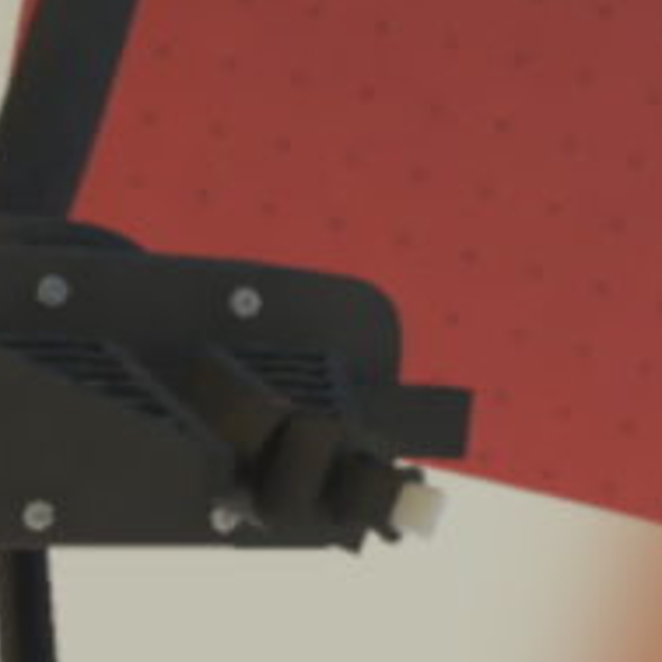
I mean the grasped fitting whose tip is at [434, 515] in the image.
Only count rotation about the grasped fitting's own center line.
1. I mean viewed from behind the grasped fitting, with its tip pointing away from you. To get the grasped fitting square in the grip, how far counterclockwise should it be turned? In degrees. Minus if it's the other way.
-20

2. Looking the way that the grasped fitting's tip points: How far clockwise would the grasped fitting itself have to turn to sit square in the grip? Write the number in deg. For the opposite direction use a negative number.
20

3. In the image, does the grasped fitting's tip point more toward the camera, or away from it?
Toward

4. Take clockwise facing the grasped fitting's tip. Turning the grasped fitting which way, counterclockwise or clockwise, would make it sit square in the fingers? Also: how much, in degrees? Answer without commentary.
Counterclockwise, 20 deg
